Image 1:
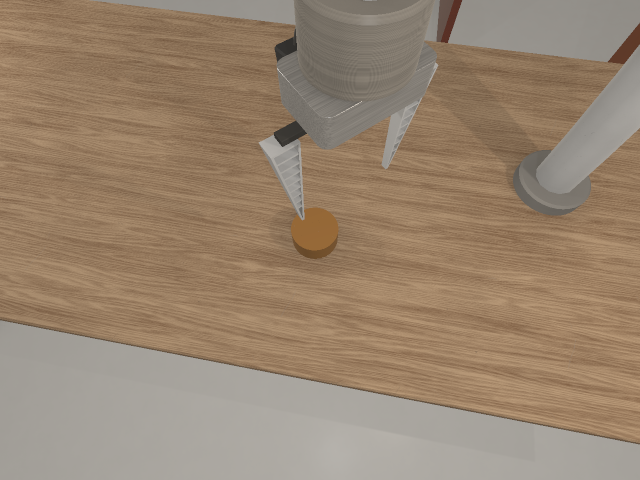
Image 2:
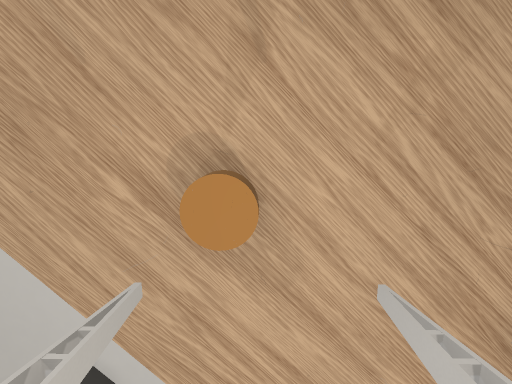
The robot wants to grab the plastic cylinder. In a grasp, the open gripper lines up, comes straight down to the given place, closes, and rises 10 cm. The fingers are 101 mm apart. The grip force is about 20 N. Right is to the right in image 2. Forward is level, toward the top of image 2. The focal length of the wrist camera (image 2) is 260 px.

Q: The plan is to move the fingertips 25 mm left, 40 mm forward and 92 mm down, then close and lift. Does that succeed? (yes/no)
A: no
